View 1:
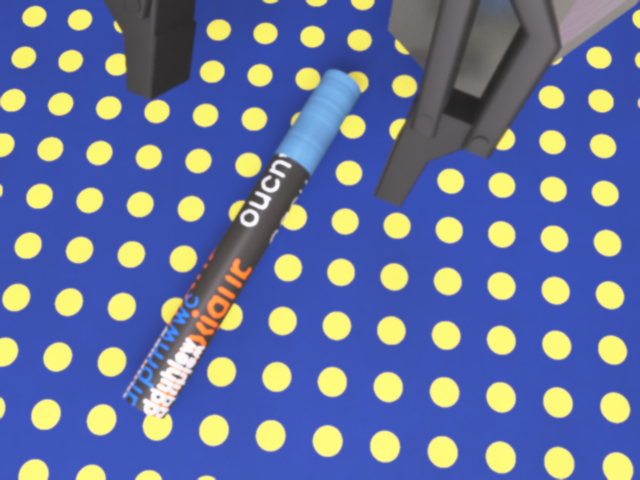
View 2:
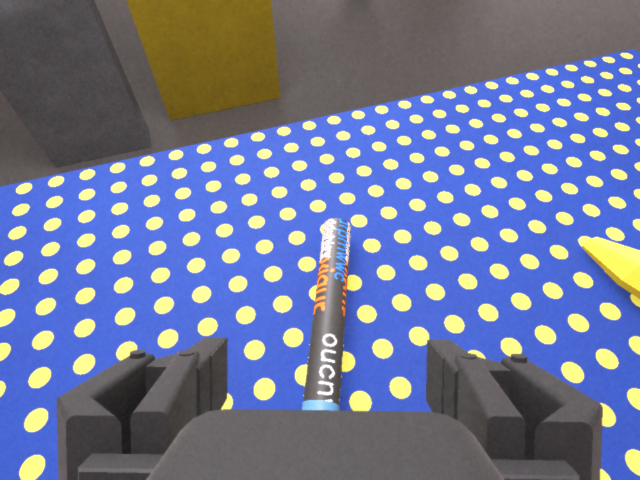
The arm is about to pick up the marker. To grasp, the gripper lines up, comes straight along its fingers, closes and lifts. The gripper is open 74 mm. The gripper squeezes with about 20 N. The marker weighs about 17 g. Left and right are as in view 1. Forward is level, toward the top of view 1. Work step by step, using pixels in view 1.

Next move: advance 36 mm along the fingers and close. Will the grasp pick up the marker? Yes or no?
Open fingertips: [161, 181] and [347, 264]
Their height above the table: 14 mm
Way in: clear.
The fingers overlap it by 12 mm from their tips.
Width at the pads: 15 mm
Once gripped, the pads press on it about 5° from head-on.
Weight: about 17 g
Center of mass: [251, 232]
The pads can hold that.
Answer: Yes
